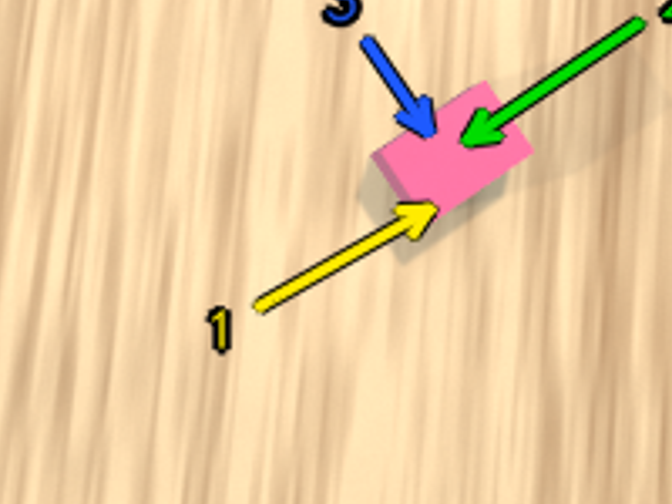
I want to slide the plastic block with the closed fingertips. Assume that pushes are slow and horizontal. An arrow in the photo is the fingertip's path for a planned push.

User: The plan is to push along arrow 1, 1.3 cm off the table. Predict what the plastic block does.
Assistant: It slides, and turns counterclockwise by about 15° (seen from above).

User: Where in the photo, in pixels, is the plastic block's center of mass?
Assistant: [449, 153]

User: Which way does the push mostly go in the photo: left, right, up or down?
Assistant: right

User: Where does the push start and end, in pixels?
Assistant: From [259, 306] to [429, 209]
